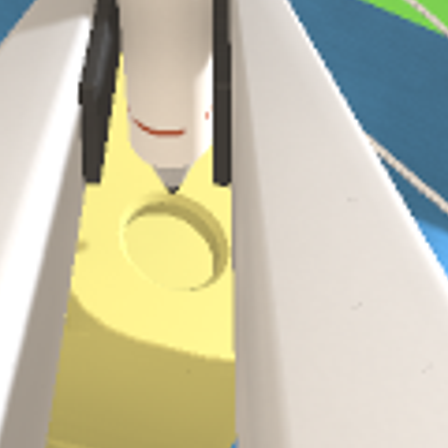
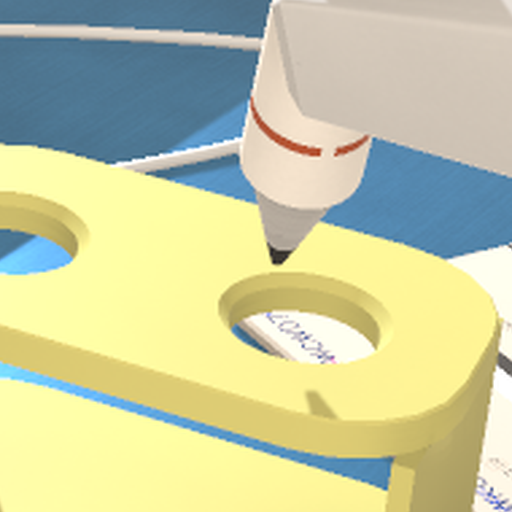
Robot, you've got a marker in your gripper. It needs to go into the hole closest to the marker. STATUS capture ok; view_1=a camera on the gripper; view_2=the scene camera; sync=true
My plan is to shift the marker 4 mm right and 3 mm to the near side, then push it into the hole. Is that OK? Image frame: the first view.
Not yet. Tilt the marker's top 14.6° right and 14.2° to the far side, pivoting on its bottom. Then make that move, and slide it straight in.
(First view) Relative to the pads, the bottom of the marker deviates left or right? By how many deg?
0.0°
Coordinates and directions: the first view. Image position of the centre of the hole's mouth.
(174, 239)
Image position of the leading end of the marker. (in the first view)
(173, 191)
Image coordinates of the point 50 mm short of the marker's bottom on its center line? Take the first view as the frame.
(166, 22)
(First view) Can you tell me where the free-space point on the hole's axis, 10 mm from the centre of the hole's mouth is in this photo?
(189, 207)
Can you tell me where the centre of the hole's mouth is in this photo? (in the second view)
(305, 316)
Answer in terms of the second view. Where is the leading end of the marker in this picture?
(277, 261)
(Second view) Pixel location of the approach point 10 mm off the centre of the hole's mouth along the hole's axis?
(314, 249)
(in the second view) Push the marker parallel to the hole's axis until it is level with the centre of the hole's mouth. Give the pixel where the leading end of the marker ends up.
(269, 320)
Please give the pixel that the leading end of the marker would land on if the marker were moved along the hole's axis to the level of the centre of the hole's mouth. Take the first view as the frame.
(159, 219)
